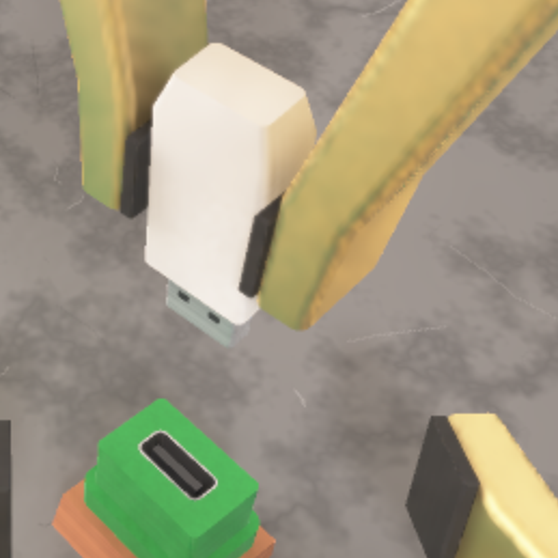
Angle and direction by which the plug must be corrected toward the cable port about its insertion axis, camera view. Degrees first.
6° clockwise
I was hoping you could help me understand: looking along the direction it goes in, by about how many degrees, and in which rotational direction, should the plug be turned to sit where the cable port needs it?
6° clockwise
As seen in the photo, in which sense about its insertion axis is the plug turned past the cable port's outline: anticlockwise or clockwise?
anticlockwise
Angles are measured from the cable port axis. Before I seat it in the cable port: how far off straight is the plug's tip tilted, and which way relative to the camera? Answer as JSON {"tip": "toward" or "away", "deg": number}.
{"tip": "away", "deg": 4}
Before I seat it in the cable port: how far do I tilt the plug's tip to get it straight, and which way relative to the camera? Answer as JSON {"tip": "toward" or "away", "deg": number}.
{"tip": "toward", "deg": 4}
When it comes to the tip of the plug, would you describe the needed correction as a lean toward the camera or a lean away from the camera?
Toward
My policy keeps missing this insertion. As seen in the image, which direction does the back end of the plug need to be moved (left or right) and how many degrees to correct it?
Right, 2 degrees
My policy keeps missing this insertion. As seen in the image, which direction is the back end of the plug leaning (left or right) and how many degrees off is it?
Left, 2 degrees
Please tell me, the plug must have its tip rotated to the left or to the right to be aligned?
To the left.
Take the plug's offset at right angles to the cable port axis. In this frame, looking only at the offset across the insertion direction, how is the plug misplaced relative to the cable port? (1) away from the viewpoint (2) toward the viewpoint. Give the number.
1
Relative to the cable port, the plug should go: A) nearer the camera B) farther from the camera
A
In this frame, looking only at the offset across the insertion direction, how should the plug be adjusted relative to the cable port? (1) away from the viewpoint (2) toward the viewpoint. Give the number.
2
